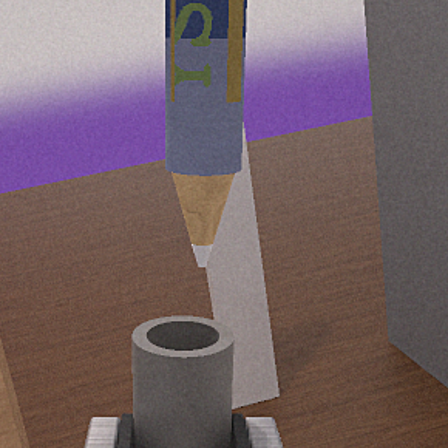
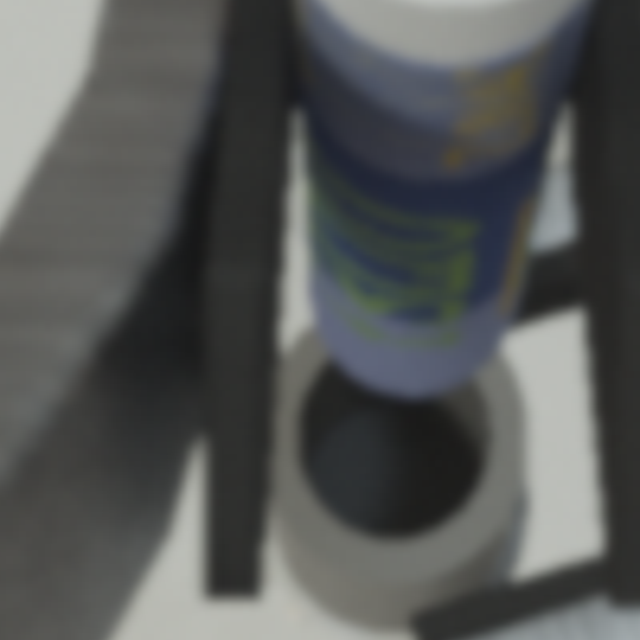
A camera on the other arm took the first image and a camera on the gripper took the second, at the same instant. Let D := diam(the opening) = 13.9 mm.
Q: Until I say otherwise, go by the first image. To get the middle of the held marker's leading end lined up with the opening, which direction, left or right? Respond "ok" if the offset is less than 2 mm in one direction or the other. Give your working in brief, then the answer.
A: Leading end at (201, 266), opening at (182, 335)
Gap along the axis ≈ 14.2 mm
Pushed straight in, it lands at (200, 339)
Its miss has a component of 17.8 px right
Scale that way ≈ 5.33 px/mm
Offset = 17.8 / 5.33 = 3.3 mm
So: Left
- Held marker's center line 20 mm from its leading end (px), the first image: (203, 156)
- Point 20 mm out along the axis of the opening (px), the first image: (183, 233)
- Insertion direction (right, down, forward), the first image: [0.00, 0.96, 0.29]
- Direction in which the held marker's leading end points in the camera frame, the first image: [0.00, 0.95, 0.30]
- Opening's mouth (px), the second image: (393, 434)
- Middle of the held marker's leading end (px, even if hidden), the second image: (407, 340)
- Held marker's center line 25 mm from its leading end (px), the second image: (415, 257)
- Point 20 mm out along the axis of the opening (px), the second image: (396, 381)
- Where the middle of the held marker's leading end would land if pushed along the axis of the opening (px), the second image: (405, 379)
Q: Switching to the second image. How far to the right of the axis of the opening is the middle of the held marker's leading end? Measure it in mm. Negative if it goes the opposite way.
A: 0.8
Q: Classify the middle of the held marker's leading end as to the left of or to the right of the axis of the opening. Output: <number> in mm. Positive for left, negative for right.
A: -0.8
